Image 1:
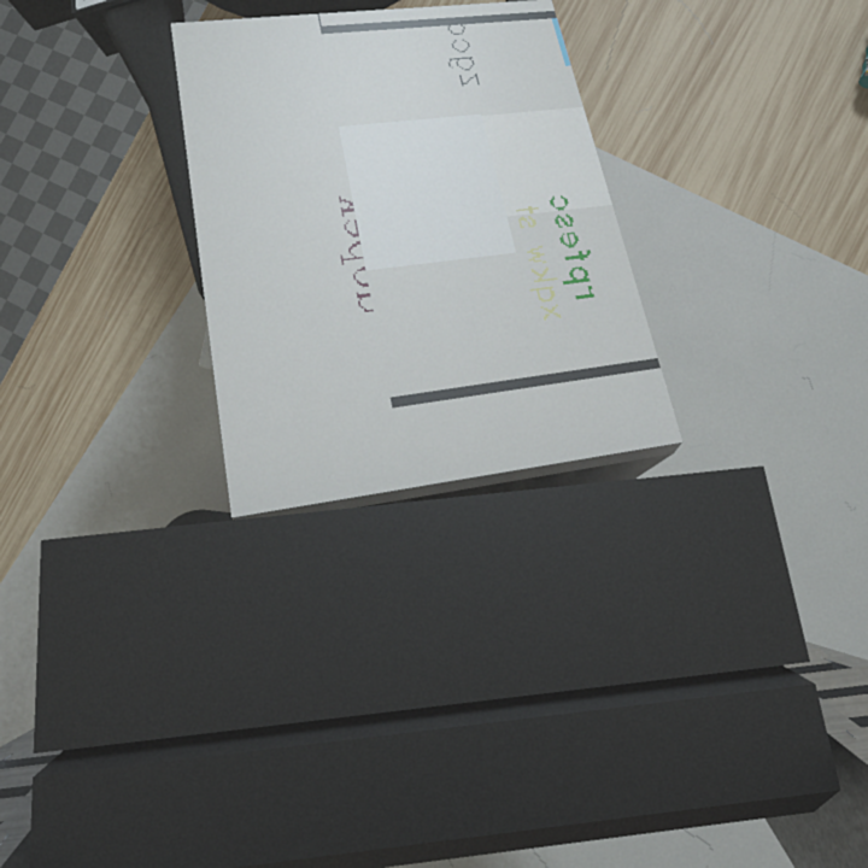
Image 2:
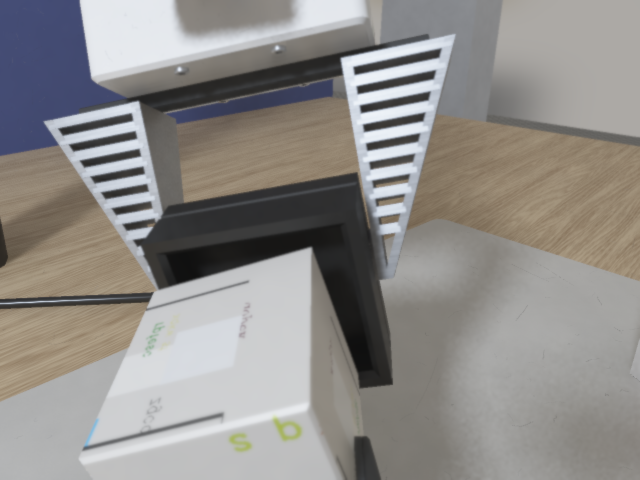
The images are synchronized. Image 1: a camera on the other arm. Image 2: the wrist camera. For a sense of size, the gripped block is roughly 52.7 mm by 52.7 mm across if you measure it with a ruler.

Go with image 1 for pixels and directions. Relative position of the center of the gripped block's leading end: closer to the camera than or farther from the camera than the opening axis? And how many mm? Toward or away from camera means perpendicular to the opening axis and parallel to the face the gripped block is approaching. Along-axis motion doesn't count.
3 mm farther

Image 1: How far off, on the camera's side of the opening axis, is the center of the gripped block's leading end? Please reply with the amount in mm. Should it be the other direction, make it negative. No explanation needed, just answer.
-3

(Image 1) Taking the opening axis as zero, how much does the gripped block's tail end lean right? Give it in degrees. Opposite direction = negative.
-4.8

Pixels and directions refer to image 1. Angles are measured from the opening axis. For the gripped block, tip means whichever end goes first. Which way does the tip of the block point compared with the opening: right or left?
Right

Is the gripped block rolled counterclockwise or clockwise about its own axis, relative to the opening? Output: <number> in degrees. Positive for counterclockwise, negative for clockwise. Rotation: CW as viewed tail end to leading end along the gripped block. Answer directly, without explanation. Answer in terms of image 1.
5.0

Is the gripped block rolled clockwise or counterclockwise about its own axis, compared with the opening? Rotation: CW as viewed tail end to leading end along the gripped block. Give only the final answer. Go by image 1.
counterclockwise

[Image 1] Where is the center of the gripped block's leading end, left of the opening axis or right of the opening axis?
right

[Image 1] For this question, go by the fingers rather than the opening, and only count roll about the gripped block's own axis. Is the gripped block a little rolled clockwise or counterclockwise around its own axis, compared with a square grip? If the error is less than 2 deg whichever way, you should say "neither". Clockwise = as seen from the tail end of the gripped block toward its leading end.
counterclockwise
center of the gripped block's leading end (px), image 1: (442,527)
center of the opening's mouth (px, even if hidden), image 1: (412,549)
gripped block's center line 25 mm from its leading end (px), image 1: (410,370)
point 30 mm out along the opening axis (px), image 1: (392,353)
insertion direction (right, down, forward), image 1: [0.11, 0.96, -0.28]
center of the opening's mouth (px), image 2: (273,318)
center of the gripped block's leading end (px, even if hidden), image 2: (260,333)
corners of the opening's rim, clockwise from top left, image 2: (163,258), (340,229), (373,374), (217,392)
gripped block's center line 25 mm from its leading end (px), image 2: (253,384)
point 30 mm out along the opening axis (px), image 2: (258,380)
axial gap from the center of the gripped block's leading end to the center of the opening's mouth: 3 mm
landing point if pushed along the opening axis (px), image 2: (262,327)
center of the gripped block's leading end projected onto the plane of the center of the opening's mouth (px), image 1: (444,549)

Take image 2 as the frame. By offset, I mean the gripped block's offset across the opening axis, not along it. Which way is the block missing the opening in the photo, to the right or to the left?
It's missing it to the left.

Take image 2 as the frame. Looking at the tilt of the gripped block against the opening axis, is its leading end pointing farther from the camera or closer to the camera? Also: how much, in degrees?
2.1 deg farther
